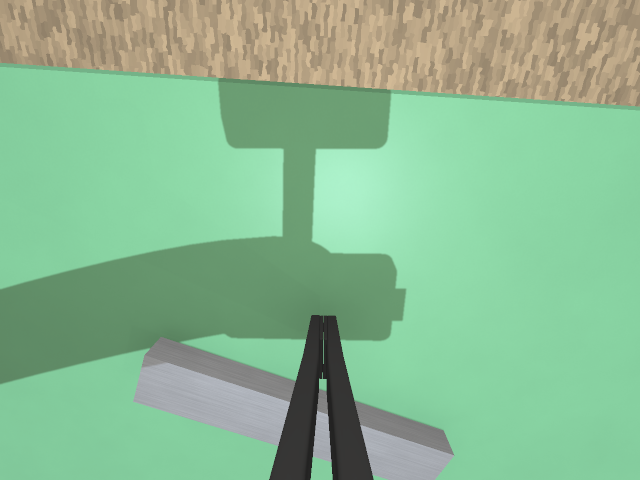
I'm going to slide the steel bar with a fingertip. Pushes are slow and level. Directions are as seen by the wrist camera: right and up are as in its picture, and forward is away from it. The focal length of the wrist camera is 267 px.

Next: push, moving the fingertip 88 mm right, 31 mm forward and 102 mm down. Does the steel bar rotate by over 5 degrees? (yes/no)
yes

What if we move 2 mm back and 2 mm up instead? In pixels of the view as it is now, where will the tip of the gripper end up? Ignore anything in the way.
(323, 332)

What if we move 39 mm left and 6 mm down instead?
(249, 345)

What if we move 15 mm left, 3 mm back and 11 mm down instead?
(294, 356)
